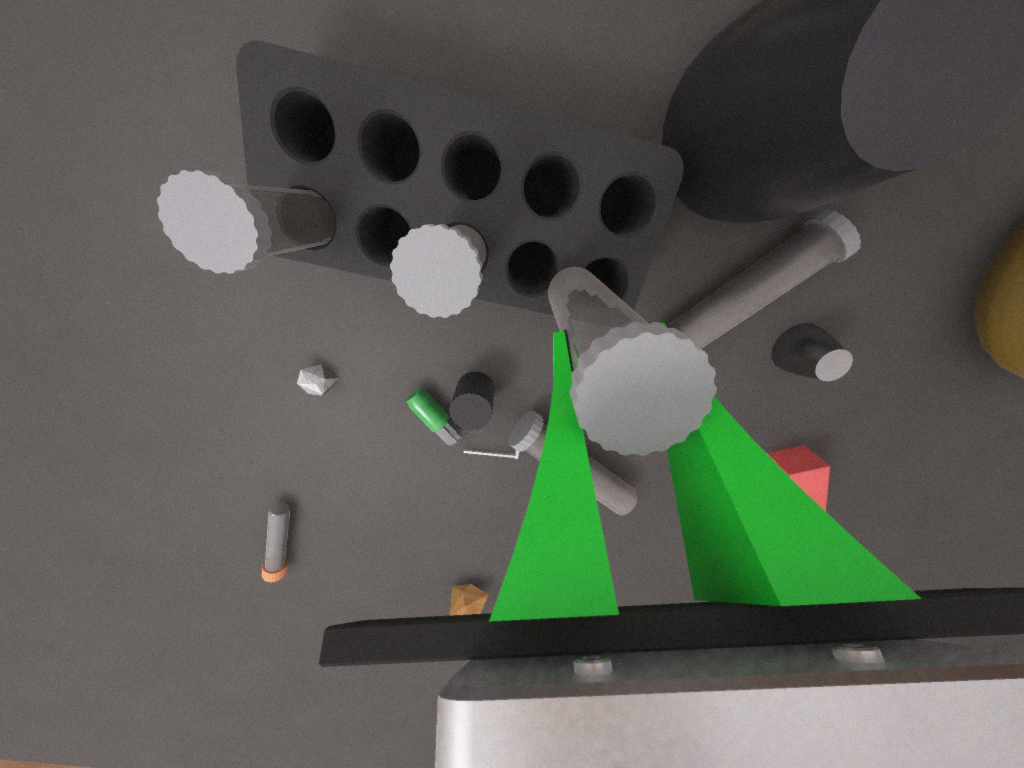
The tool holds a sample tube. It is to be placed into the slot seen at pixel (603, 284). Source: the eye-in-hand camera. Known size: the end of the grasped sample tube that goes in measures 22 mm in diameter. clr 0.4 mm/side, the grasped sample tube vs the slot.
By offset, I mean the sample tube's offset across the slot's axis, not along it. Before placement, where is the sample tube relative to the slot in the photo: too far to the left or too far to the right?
It's too far to the left.

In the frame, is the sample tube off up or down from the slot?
down
